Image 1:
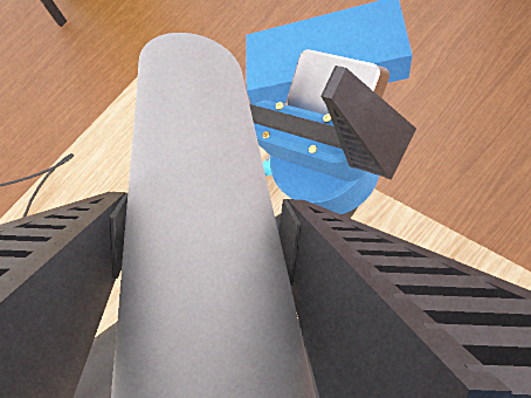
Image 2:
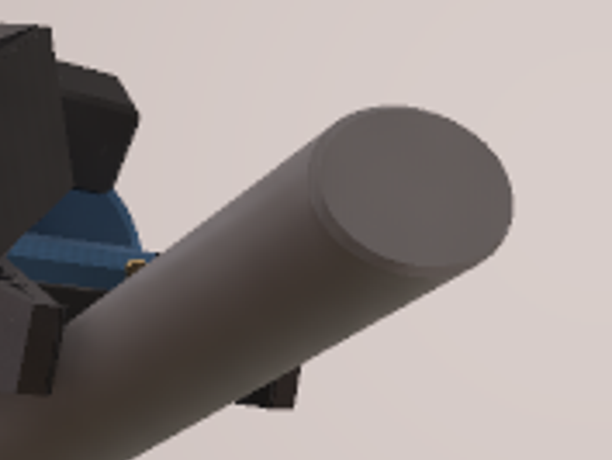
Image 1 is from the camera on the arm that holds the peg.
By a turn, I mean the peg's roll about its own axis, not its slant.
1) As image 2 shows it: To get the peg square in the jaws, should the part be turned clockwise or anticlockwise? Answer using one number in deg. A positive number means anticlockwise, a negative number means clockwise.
-19
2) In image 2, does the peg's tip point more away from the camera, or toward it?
toward
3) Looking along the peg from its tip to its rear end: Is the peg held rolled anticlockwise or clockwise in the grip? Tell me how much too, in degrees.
anticlockwise, 19°
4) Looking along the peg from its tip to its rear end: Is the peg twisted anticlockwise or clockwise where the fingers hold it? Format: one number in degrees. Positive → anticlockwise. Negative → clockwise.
+19
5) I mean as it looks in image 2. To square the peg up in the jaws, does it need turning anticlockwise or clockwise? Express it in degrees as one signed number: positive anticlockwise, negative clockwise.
-19
